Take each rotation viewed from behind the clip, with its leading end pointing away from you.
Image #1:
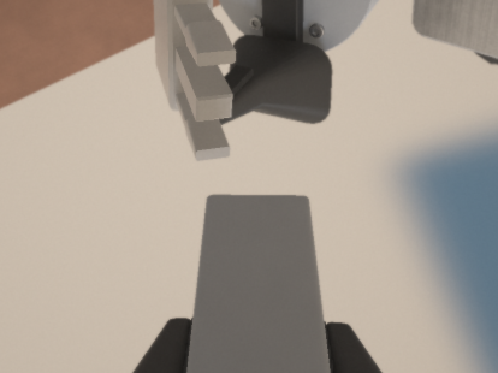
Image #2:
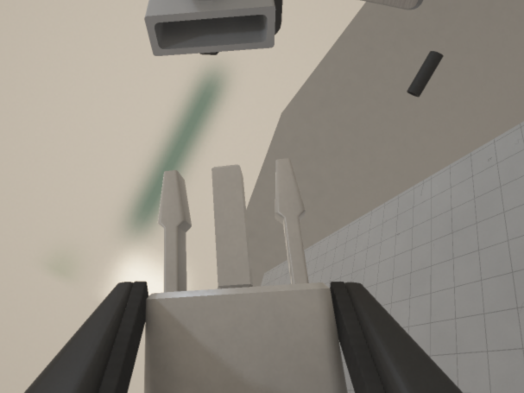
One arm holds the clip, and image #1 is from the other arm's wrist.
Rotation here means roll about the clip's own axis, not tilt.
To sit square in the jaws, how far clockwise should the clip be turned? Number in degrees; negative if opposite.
6
